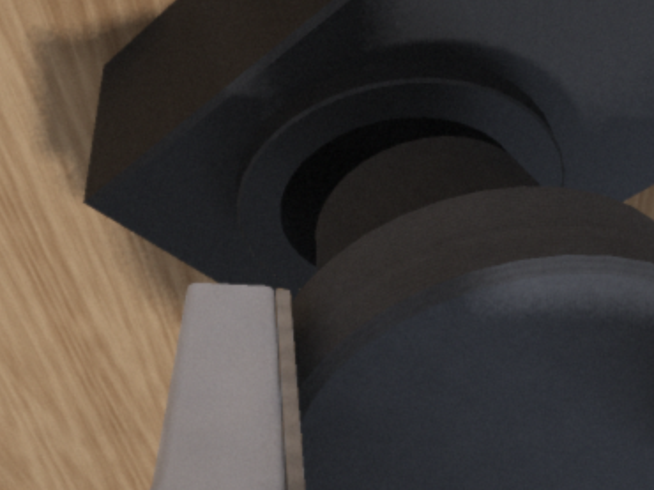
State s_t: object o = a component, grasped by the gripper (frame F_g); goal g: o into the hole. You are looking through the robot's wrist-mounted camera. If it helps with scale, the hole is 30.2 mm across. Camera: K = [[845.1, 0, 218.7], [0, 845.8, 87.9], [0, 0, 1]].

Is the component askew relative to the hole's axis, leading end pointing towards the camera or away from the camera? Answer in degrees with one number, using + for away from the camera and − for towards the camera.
5

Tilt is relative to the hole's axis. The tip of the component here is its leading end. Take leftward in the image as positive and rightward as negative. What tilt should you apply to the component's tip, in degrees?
-6°

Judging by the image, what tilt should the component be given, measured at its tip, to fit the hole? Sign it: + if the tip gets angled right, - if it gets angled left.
6°

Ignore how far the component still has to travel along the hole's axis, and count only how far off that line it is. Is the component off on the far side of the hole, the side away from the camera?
No

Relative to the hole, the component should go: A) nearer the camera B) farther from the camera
B
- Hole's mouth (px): (398, 207)
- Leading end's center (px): (424, 225)
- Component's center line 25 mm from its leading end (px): (504, 411)
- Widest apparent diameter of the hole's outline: 242 px
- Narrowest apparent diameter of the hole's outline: 161 px
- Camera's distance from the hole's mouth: 11.1 cm
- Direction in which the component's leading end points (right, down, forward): [-0.09, -0.54, 0.84]
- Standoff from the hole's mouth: 7.8 mm
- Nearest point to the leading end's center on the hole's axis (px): (410, 255)
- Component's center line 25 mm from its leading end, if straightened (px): (480, 429)
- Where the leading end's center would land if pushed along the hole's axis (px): (412, 178)
